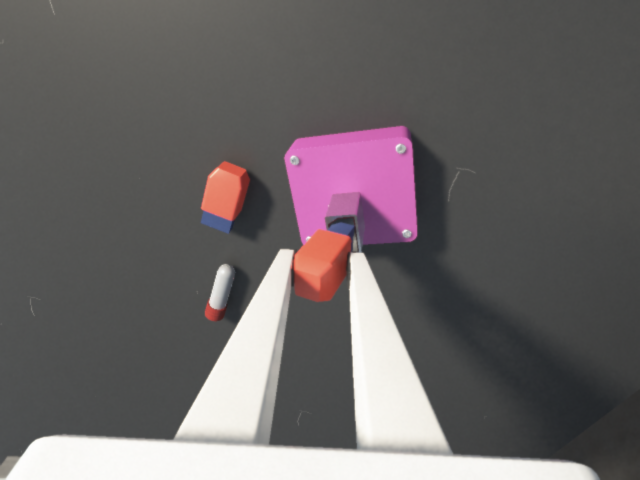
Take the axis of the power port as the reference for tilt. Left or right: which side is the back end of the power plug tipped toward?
Left
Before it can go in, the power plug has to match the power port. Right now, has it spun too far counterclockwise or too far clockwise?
clockwise
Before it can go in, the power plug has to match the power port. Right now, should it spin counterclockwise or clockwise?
counterclockwise
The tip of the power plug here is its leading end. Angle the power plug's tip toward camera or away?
away
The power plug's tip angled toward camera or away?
toward
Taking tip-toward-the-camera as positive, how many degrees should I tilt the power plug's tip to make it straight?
-6 degrees
